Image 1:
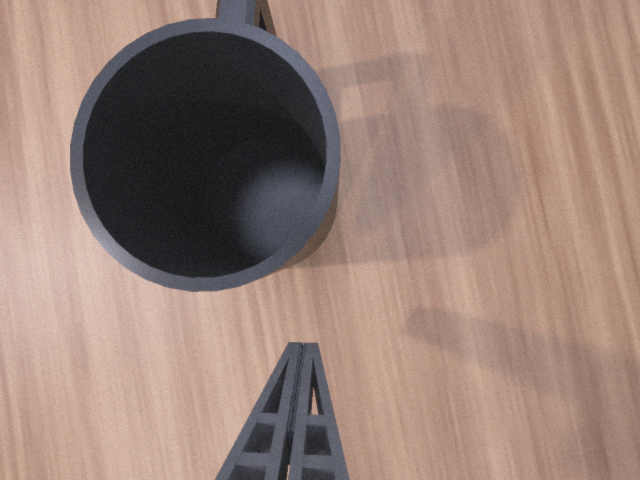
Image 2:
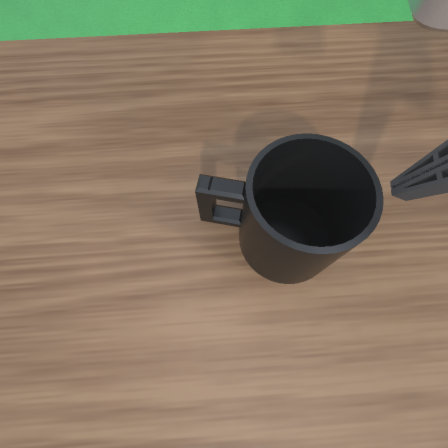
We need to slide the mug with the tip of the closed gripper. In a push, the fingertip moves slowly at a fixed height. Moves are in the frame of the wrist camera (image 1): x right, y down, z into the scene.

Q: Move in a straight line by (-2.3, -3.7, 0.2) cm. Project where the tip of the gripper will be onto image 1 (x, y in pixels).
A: (238, 250)

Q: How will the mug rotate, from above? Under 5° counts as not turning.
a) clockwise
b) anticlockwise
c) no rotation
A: a

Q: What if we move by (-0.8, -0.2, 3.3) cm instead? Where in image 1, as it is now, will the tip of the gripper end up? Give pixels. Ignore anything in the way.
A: (291, 323)

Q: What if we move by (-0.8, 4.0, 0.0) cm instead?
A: (279, 471)

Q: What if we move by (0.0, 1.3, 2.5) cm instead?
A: (306, 363)

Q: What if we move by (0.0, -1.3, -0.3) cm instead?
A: (303, 321)
